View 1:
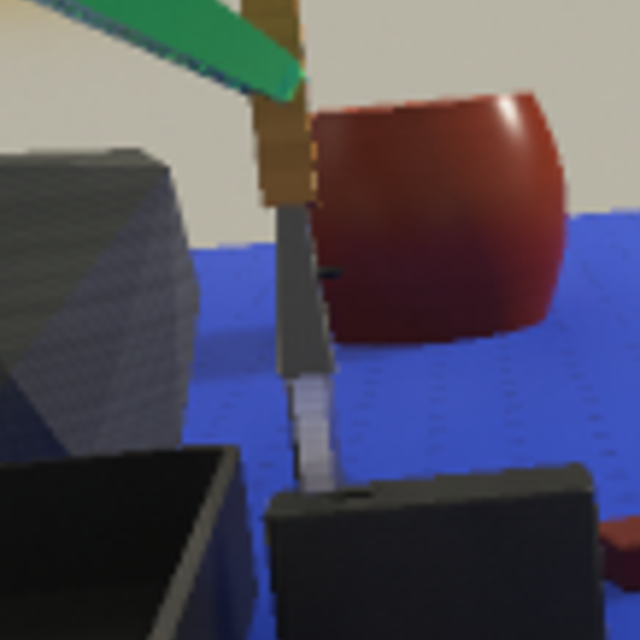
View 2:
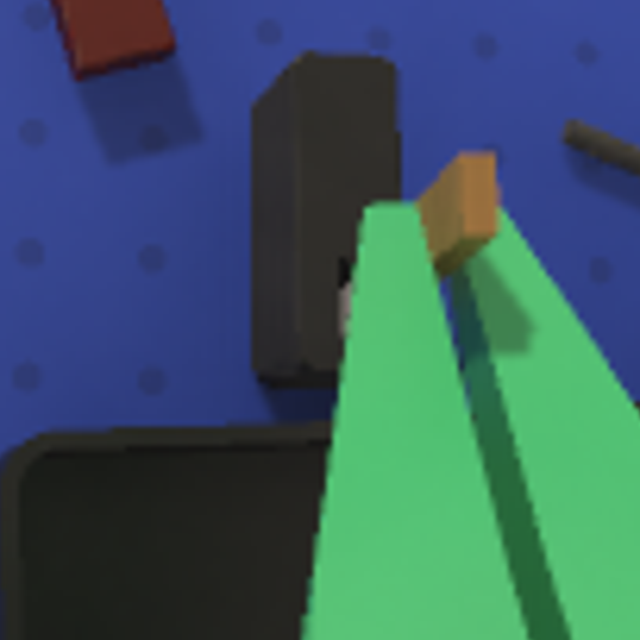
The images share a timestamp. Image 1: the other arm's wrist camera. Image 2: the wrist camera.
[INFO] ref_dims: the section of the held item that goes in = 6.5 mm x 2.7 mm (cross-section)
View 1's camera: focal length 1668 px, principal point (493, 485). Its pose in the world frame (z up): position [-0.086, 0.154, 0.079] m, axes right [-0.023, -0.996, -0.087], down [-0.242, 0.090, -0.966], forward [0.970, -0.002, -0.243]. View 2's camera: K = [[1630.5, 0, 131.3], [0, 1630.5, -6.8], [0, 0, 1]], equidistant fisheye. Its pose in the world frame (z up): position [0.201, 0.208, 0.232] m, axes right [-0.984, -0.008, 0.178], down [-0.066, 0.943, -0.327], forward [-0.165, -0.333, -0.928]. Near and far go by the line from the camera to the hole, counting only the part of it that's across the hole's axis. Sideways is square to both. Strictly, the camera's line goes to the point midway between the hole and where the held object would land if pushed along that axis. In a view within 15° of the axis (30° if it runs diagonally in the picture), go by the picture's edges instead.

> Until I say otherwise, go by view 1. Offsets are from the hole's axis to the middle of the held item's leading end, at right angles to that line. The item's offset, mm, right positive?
-4 mm

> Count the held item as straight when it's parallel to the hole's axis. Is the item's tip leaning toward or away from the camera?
It's leaning toward the camera.

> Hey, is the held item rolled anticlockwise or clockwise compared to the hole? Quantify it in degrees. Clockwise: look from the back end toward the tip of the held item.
Hard to tell from this view: probably between 7 degrees clockwise and 26 degrees anticlockwise. I'd look again from closer, or from another side.

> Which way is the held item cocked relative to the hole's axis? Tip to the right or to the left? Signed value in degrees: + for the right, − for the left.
-1
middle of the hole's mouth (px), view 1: (351, 495)
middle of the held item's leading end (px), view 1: (319, 492)
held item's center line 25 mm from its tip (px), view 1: (300, 306)
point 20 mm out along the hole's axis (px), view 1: (335, 349)
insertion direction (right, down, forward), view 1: [0.09, 0.97, 0.24]
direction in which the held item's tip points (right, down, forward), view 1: [0.09, 0.99, 0.08]
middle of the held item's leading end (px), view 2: (352, 314)
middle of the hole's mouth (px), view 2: (350, 284)
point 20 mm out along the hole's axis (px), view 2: (399, 258)
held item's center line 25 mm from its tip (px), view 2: (383, 285)
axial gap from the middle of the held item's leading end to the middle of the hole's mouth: 1 mm
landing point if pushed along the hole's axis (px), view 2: (350, 315)
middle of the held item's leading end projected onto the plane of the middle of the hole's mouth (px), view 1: (320, 498)
